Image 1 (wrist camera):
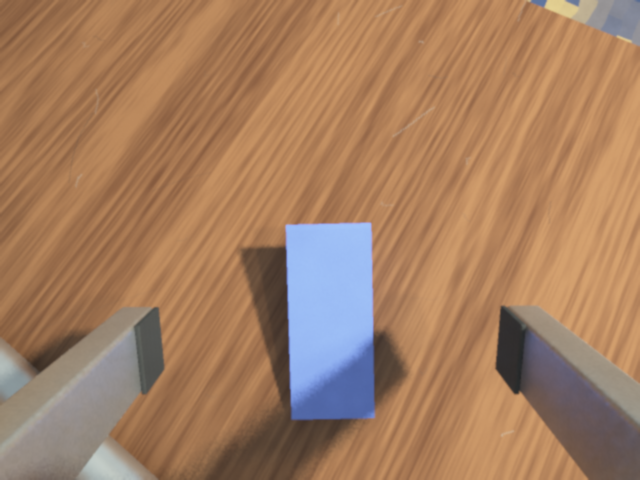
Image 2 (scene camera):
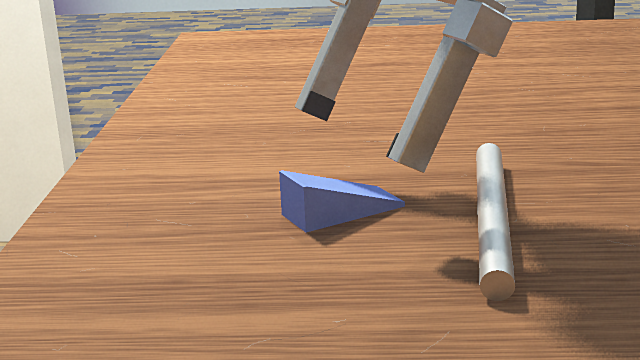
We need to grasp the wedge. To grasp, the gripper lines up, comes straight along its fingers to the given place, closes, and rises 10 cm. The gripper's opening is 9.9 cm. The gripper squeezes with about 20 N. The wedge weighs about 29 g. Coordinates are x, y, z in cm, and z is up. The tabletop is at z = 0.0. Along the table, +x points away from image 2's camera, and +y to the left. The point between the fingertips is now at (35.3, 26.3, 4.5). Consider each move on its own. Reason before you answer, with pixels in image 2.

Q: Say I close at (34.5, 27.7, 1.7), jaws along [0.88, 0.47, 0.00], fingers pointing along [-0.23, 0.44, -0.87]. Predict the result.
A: Open fingertips: (294, 162) and (374, 215)
Their height above the table: 1.7 cm
Way in: clear.
The fingers overlap it by 0.3 cm from their tips.
Width at the pads: 3.0 cm
Once gripped, the pads press on it head-on.
Weight: about 29 g
Center of mass: (329, 199)
The pads can hold that.
Answer: It's held firmly, and lifts cleanly.

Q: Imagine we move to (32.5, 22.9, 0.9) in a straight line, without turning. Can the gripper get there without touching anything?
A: Path of the gripper's tip: (353, 137) to (416, 211)
Height above the table: 4.5 cm to 0.9 cm
After 4.5 cm, a finger hits the solid steel rod at (481, 235).
Answer: No.

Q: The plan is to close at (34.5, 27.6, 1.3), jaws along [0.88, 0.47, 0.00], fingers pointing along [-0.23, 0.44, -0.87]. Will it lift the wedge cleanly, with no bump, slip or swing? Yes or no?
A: Open fingertips: (296, 168) and (378, 221)
Their height above the table: 1.3 cm
Way in: clear.
The fingers overlap it by 0.6 cm from their tips.
Width at the pads: 3.0 cm
Once gripped, the pads press on it head-on.
Weight: about 29 g
Center of mass: (329, 199)
The pads can hold that.
Answer: Yes

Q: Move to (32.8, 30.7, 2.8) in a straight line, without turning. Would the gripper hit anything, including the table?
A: Path of the gripper's tip: (353, 137) to (277, 182)
Height above the table: 4.5 cm to 2.8 cm
Nothing is in the way.
Answer: No

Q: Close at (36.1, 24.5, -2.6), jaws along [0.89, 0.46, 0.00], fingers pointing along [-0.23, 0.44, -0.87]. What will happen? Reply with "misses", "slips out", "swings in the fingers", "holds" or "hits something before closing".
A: Open fingertips: (346, 213) and (429, 271)
Their height above the table: -2.6 cm
Way in: a finger hits the solid steel rod at (492, 196).
Answer: hits something before closing

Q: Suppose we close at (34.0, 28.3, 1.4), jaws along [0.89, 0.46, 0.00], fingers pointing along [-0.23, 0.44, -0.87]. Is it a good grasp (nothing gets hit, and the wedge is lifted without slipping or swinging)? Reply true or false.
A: Open fingertips: (285, 170) and (363, 224)
Their height above the table: 1.4 cm
Way in: clear.
The fingers overlap it by 0.9 cm from their tips.
Width at the pads: 3.0 cm
Once gripped, the pads press on it head-on.
Weight: about 29 g
Center of mass: (329, 199)
The pads can hold that.
Answer: true
